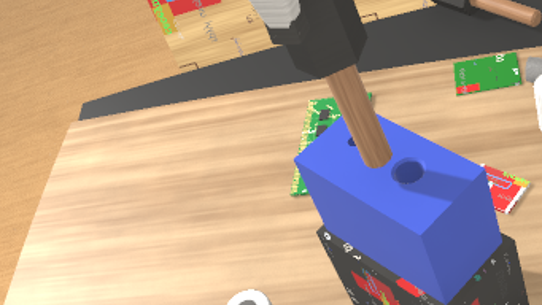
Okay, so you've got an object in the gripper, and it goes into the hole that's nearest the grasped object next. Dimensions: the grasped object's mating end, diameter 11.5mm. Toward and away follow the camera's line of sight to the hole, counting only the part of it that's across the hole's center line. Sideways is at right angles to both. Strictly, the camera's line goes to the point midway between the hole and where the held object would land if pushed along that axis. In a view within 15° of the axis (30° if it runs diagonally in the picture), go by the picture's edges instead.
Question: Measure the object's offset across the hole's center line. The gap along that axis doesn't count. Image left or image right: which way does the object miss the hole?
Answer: Image left
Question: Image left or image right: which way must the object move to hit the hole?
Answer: Image right
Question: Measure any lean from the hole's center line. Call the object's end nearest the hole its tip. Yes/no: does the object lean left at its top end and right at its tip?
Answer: yes
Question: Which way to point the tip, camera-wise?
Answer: Away from the camera.
